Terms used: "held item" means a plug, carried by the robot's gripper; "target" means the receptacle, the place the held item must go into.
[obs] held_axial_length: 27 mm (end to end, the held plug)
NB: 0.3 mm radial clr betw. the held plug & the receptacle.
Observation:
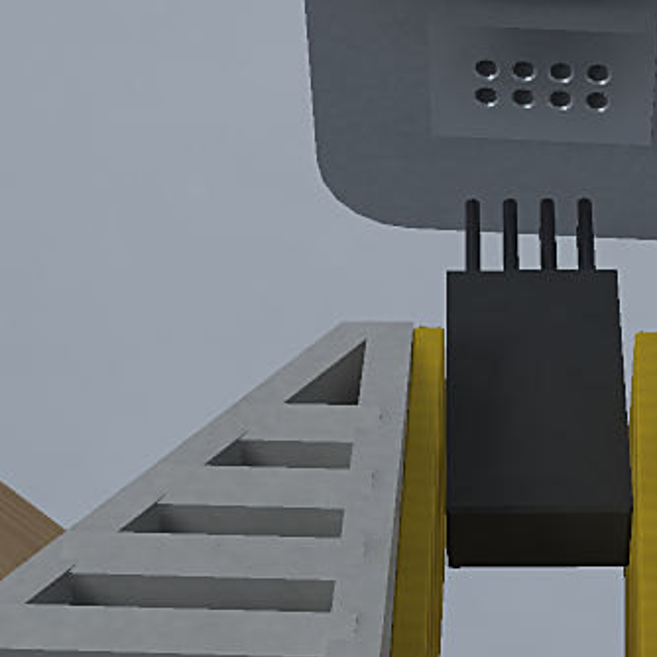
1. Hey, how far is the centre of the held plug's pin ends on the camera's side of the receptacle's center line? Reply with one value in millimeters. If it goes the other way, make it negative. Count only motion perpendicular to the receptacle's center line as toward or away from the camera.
-6.5

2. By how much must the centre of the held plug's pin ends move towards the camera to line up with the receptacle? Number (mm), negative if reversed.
+6.5

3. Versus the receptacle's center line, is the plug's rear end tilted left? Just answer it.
No

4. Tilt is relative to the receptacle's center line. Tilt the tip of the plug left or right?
Right

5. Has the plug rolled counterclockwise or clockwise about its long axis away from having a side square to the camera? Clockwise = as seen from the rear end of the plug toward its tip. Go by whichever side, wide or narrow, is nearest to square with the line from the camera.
Clockwise

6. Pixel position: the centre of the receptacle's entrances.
(541, 86)

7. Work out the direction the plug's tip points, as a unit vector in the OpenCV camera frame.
[0.00, -0.72, 0.70]

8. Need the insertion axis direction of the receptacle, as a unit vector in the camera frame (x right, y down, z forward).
[0.08, -0.71, 0.69]

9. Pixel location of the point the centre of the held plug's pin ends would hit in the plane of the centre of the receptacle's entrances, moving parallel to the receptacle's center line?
(533, 153)

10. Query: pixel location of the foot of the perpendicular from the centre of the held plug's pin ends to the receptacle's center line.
(536, 149)

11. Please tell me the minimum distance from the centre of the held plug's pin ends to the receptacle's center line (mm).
6.5 mm

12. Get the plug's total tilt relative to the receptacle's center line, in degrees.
5 degrees
